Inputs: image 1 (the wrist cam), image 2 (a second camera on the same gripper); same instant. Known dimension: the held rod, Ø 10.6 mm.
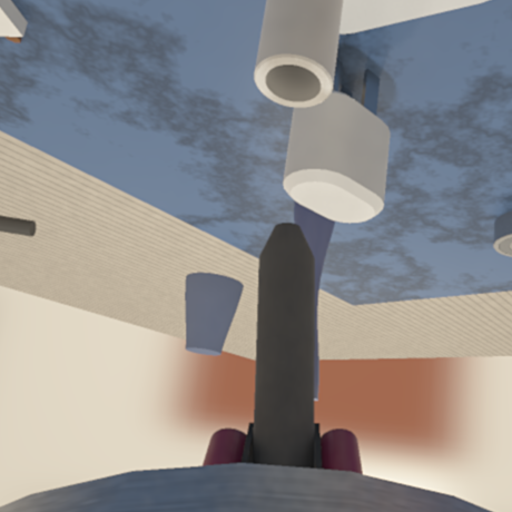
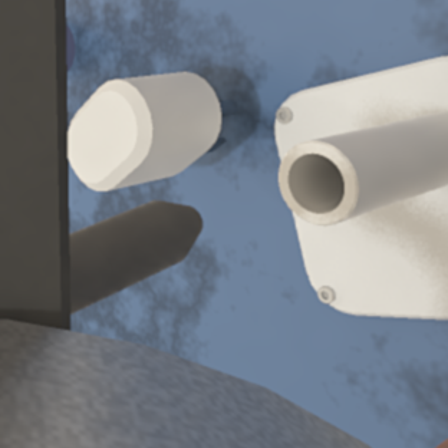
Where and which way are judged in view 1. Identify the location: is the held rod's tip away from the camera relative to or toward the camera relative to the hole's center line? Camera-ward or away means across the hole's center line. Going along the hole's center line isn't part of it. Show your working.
View 1: tip at [287, 227], hole at [293, 84]
View 2: tip at [191, 220], hole at [315, 183]
Let g be the gap along the axis, d the offset away from view 1's camera, and s the offset to the right in view 1
s ≈ 2.8 mm
In view 1 it looks 25.3 mm out along the axis: 0.8 g + 0.6 d - 0.01 s = 25.3
In view 2 it looks 0.2 mm across the axis (down is positive): -0.62 d + 0.78 s = 0.2
Solving: g = 29.3 mm, d = 3.2 mm
Final answer: away

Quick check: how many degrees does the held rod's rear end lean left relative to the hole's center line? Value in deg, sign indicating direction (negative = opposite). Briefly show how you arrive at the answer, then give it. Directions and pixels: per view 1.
Tip at [287, 227]
30 mm back along its center line: [284, 384]
If it were straight, that would be at [266, 383]
The difference has a component of 18.5 px right
At about 5.65 px/mm, that's 18.5 / 5.65 = 3.3 mm
Its rear end leans asin(3.3 / 30) = 6° that way, so its tip points left
Final answer: -6

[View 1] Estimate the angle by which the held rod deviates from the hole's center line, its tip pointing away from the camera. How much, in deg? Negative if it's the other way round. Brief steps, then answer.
If it were straight, the held rod would be seen about 67° from end-on
It's seen about 66° from end-on
Its rear end leans 67 - 66 = 1° toward the camera, so its tip points away from the camera
Final answer: 1
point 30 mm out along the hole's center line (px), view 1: [273, 222]
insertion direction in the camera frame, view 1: [0.11, -0.96, 0.25]
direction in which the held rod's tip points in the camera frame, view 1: [0.00, -0.96, 0.26]
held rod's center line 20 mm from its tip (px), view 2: [100, 259]
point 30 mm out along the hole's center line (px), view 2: [206, 214]
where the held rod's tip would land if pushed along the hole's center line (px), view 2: [296, 190]
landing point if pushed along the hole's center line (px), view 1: [305, 96]
